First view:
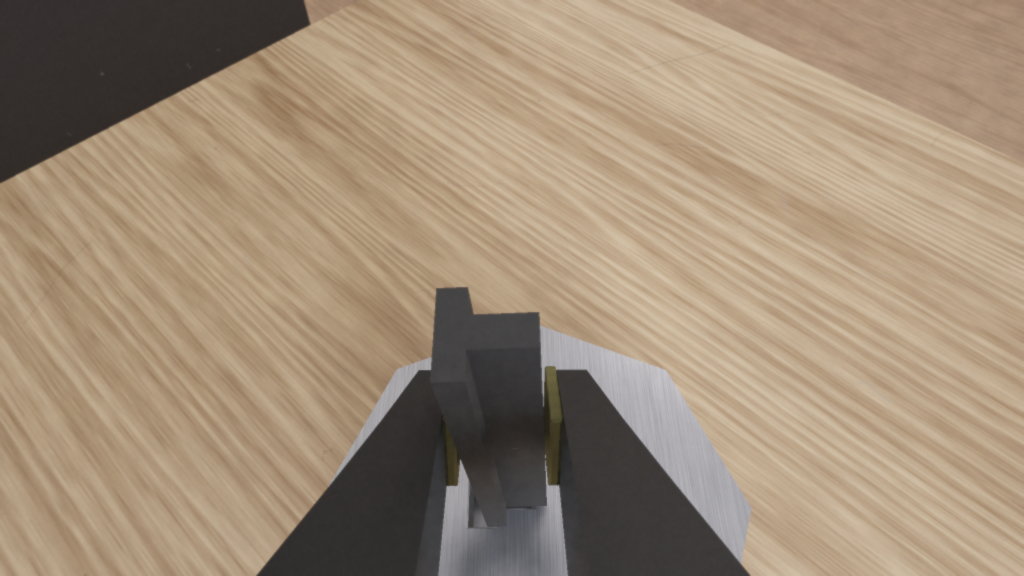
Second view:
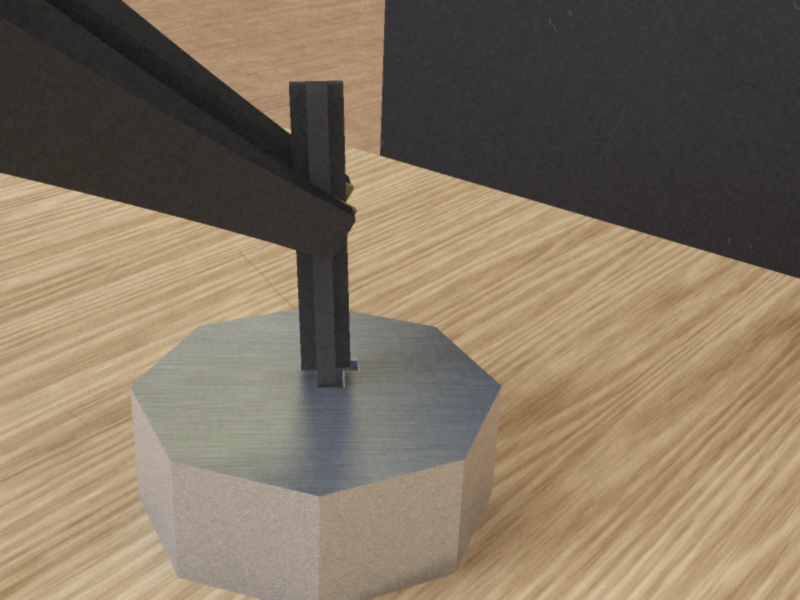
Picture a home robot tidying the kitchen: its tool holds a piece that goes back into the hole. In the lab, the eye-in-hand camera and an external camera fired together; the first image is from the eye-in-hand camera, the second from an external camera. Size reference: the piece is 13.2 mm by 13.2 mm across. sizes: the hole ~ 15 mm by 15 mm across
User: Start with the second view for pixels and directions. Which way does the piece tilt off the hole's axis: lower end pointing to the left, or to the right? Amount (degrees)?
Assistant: Right, 2 degrees
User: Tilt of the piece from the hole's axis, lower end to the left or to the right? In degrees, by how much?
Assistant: Right, 2 degrees
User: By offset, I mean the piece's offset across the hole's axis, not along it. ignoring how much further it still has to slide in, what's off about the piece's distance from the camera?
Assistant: it's too close
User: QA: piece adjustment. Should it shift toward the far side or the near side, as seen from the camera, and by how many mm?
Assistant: Far side, 3.3 mm
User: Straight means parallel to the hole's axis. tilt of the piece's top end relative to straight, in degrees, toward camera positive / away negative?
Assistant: -4°
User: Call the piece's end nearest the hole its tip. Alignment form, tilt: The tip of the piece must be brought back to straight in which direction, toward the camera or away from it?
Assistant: The tip must be brought back 4° away from the camera.
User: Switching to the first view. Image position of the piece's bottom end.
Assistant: (517, 495)
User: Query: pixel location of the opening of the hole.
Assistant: (502, 492)
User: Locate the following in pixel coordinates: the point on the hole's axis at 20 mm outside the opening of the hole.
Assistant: (502, 461)
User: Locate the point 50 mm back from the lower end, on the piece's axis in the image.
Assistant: (501, 411)
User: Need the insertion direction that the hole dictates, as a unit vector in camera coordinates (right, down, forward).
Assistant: [-0.01, 0.59, 0.81]
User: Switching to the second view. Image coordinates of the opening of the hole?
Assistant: (330, 372)
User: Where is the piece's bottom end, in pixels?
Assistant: (326, 372)
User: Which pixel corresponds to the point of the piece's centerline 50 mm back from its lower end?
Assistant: (319, 191)
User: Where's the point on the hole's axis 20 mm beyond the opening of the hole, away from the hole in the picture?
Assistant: (331, 305)
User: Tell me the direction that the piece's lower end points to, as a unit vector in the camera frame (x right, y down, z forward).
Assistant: [0.01, 0.92, 0.38]
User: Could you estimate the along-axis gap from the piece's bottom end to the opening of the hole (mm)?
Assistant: 1.9 mm
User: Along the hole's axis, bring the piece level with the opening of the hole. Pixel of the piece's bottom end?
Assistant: (326, 378)
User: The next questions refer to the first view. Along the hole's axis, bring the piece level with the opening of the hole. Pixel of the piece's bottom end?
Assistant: (516, 497)
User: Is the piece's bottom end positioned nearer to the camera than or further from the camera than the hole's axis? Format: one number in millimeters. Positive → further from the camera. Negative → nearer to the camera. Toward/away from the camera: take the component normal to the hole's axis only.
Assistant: -1.1
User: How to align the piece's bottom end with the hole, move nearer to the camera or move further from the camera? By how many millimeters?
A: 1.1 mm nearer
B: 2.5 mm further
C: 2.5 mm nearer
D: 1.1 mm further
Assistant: D
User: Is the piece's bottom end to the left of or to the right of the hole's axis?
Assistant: Right
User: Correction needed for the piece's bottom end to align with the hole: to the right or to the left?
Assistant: Left
